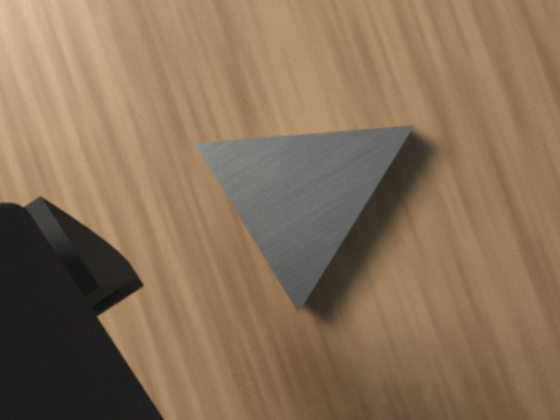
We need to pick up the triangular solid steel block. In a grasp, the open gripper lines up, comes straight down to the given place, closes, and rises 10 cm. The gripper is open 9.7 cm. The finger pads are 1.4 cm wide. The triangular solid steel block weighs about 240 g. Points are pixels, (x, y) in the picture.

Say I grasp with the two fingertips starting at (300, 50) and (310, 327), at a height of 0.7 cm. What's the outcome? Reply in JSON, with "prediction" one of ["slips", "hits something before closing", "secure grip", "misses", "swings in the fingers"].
{"prediction": "secure grip"}
